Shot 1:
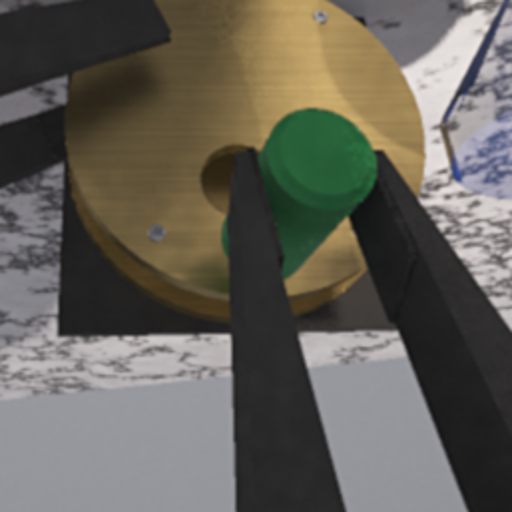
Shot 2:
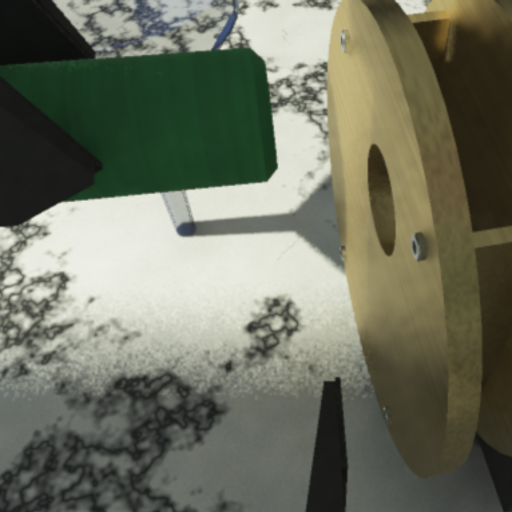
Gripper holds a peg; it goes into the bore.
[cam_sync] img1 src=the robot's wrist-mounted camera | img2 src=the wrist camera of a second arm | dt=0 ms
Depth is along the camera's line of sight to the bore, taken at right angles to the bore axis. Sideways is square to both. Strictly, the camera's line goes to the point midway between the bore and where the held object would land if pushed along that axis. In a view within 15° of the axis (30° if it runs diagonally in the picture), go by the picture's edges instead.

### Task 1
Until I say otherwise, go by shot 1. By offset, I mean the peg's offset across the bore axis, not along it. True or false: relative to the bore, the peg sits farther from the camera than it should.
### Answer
False
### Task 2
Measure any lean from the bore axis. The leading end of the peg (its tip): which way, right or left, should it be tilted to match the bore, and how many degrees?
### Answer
Right, 3°
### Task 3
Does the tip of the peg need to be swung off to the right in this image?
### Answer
Yes.
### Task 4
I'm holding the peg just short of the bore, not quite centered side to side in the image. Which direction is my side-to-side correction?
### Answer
Leftward.
